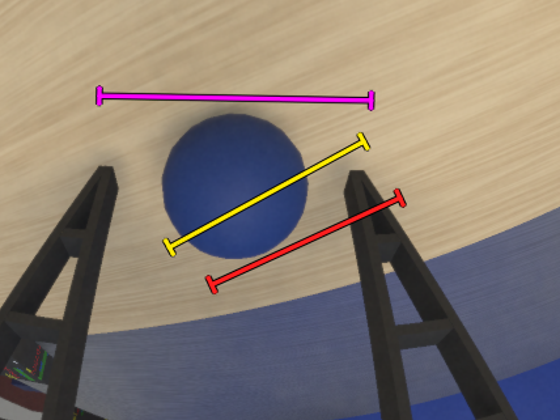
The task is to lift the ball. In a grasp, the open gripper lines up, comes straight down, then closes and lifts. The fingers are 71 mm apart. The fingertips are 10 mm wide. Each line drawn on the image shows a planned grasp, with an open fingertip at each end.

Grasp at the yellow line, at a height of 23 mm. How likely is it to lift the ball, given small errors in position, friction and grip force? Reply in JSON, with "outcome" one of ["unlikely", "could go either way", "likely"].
{"outcome": "likely"}
